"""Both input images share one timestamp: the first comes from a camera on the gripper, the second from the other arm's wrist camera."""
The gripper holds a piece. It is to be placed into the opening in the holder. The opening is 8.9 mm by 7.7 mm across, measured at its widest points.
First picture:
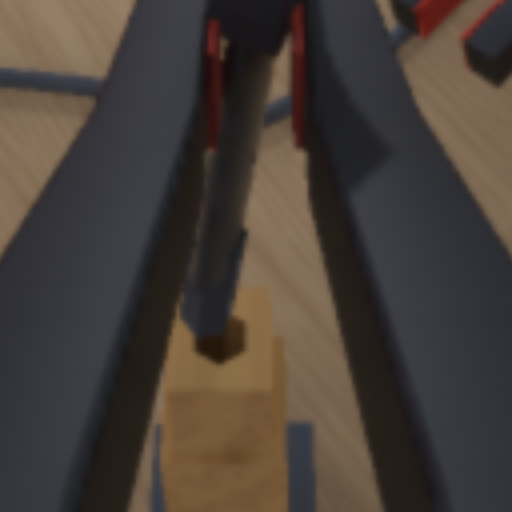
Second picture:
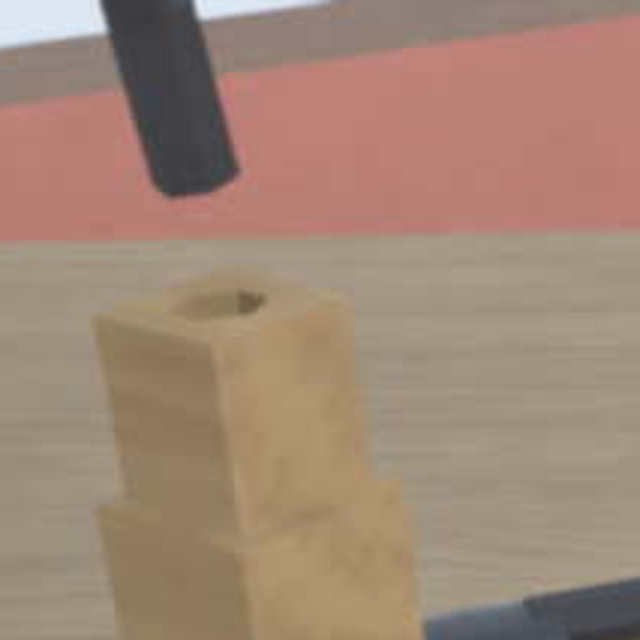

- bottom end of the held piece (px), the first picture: x=205, y=315
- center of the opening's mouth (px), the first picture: x=220, y=336
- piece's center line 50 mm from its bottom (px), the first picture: x=248, y=71
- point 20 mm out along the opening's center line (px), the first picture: x=214, y=256
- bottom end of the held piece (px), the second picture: x=197, y=182
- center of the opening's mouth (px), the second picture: x=219, y=305
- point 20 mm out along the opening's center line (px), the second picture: x=180, y=62
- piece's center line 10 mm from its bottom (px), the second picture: x=164, y=64
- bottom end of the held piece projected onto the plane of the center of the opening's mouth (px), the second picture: x=215, y=295
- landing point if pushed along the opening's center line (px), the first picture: x=208, y=353

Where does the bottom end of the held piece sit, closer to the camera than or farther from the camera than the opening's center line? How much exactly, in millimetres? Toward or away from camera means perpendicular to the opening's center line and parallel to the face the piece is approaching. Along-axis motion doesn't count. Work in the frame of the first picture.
closer, 2.3 mm

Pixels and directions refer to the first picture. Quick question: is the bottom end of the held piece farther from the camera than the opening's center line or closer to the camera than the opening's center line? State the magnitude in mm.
closer, 2.3 mm

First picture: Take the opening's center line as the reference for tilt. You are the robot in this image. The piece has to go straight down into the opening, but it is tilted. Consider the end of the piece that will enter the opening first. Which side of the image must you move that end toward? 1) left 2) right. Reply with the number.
2

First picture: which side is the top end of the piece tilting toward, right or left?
right

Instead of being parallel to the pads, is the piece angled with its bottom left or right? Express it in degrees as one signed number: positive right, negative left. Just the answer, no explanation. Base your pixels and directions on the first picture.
-7

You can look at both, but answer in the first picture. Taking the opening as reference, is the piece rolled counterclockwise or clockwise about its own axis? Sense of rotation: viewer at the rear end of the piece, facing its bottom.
clockwise

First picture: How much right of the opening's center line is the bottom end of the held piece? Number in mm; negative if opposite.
-1.9

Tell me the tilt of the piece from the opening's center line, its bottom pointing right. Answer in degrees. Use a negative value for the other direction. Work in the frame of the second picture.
6

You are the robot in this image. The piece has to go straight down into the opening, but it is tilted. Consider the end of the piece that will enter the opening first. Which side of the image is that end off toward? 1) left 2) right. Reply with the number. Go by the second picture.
2
